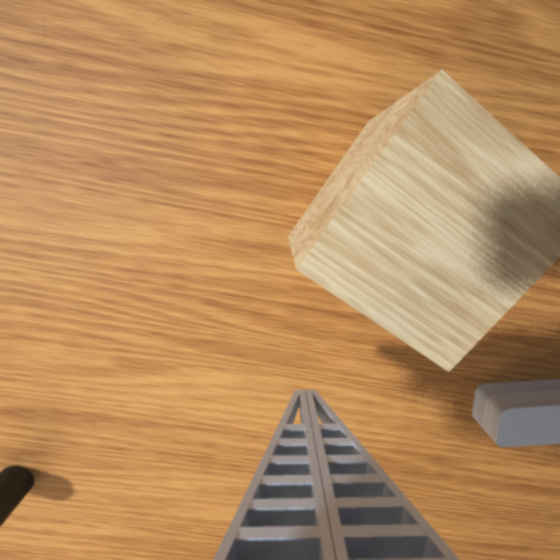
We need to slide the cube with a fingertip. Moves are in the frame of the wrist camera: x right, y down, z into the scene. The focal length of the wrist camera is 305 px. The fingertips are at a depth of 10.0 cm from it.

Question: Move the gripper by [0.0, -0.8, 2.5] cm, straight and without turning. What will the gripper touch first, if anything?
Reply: Nothing

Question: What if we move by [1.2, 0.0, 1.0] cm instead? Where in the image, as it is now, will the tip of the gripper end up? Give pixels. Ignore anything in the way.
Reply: [335, 385]
